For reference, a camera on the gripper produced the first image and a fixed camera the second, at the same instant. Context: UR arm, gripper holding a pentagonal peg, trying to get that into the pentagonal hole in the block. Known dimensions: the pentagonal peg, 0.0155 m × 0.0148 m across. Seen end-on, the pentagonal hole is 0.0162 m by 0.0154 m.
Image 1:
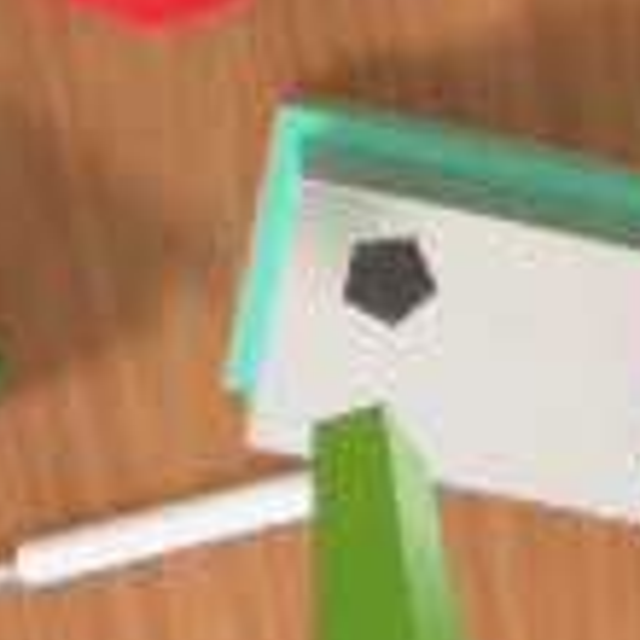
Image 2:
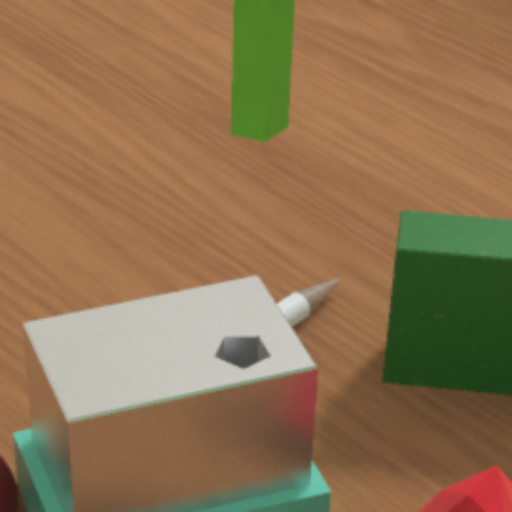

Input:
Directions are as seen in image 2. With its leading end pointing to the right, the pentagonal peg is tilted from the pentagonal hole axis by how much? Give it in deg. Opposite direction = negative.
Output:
0

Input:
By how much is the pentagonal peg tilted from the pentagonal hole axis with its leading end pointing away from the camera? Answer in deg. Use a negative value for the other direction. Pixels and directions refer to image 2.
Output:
0

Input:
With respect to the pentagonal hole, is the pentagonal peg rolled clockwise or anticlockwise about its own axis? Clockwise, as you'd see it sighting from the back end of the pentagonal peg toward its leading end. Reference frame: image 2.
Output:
Anticlockwise

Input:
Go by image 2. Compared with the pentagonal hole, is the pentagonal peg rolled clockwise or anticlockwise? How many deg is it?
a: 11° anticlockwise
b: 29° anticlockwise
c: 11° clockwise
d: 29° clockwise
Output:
a

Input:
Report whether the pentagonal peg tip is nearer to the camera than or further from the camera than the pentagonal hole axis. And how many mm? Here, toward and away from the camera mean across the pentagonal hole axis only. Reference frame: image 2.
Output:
8.9 mm further

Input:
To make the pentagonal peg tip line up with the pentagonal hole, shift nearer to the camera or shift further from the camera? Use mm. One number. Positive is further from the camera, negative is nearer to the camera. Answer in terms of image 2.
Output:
-8.9
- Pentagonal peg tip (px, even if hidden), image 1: (362, 457)
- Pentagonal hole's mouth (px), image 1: (388, 279)
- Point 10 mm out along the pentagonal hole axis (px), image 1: (392, 295)
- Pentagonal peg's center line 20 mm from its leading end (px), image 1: (367, 518)
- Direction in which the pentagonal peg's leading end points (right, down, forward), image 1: [0.00, -0.43, 0.90]
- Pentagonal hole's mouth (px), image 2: (242, 350)
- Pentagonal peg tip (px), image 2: (257, 127)
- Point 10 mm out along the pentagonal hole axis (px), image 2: (243, 322)
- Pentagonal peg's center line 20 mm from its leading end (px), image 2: (259, 57)
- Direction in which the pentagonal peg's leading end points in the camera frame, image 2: [0.01, 0.71, 0.70]
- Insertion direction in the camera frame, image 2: [0.01, 0.71, 0.70]
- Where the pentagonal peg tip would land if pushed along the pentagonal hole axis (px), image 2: (249, 332)
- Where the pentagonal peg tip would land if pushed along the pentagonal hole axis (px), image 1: (349, 316)

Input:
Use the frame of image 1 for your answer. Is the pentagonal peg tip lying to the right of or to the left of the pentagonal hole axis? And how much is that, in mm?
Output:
7.4 mm left

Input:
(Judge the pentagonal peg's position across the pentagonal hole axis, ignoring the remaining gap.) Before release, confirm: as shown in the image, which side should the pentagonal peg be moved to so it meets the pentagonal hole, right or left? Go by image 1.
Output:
Right
